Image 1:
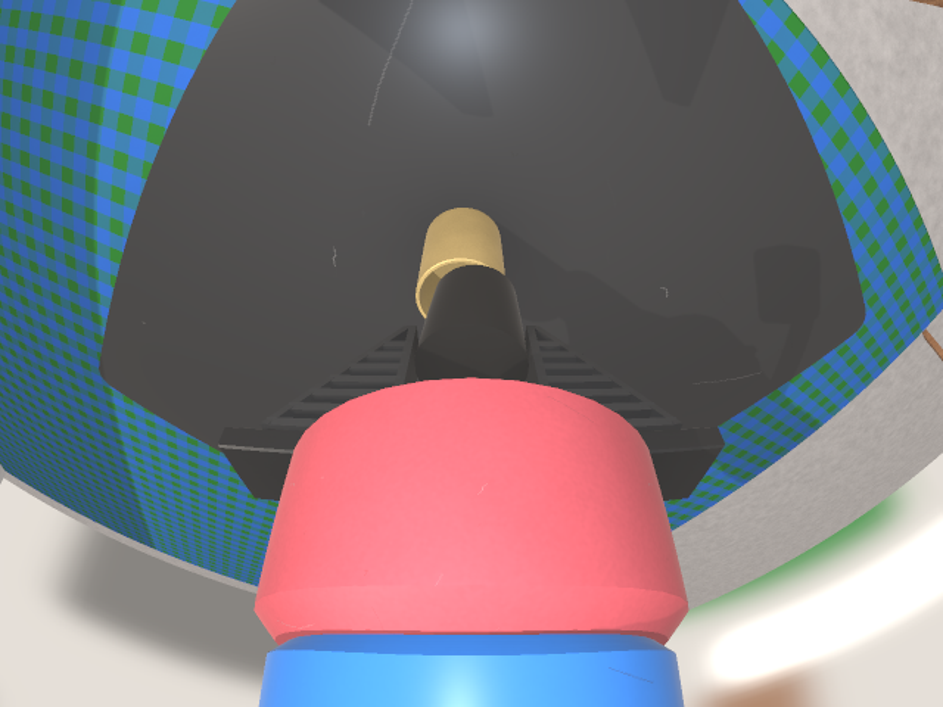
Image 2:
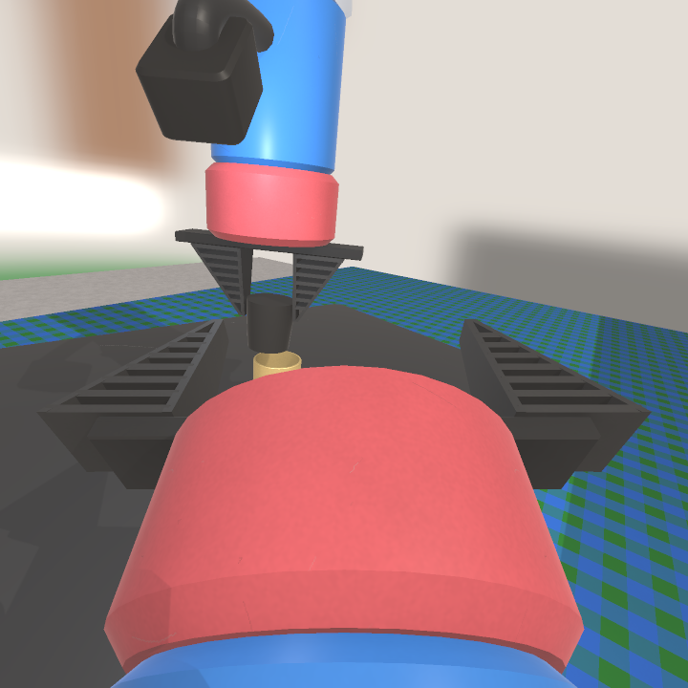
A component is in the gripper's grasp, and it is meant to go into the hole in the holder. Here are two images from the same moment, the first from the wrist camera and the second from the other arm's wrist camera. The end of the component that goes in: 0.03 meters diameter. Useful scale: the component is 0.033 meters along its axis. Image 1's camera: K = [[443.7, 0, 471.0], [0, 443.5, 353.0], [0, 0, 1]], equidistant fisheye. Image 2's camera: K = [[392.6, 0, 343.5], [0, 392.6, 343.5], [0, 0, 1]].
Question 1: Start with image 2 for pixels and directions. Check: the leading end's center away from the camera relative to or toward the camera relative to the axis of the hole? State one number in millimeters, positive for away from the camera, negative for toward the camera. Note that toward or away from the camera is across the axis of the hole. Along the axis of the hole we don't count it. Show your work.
Image 2: leading end at (268, 345), hole at (277, 358)
Image 1: leading end at (475, 299), hole at (461, 298)
Let g be the gap along the axis, d the offset away from image 2's camera, and s the offset to the right in image 2
s ≈ -6.7 mm
In image 2 it looks 8.5 mm out along the axis: 0.92 g + 0.39 d + 0.01 s = 8.5
In image 1 it looks 0.2 mm out along the axis: 0.58 g + 0.79 d + 0.23 s = 0.2
Solving: g = 12.2 mm, d = -6.7 mm
So: -6.7

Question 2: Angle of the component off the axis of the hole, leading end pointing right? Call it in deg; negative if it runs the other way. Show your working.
Leading end at (268, 345)
30 mm back along its center line: (271, 303)
If it were straight, that would be at (269, 303)
The difference has a component of 1.8 px right
At about 1.56 px/mm, that's 1.8 / 1.56 = 1.2 mm
Its back end leans asin(1.2 / 30) = 2° that way, so its leading end points left
So: -2

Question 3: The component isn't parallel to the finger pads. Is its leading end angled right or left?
Left

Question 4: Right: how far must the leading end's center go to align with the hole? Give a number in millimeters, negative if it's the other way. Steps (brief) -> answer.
Leading end at (268, 345), hole at (277, 358)
Gap along the axis ≈ 12.1 mm
Pushed straight in, it lands at (267, 362)
Its miss has a component of 9.7 px left
Scale that way ≈ 1.45 px/mm
Offset = 9.7 / 1.45 = 6.7 mm
So: 6.7
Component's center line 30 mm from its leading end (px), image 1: (471, 362)
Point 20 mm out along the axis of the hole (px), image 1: (460, 333)
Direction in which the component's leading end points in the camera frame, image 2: [-0.13, 0.93, 0.35]
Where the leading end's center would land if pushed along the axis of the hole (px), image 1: (474, 280)

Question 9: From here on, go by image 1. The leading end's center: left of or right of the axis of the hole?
Right

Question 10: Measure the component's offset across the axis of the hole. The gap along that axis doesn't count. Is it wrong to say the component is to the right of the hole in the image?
No
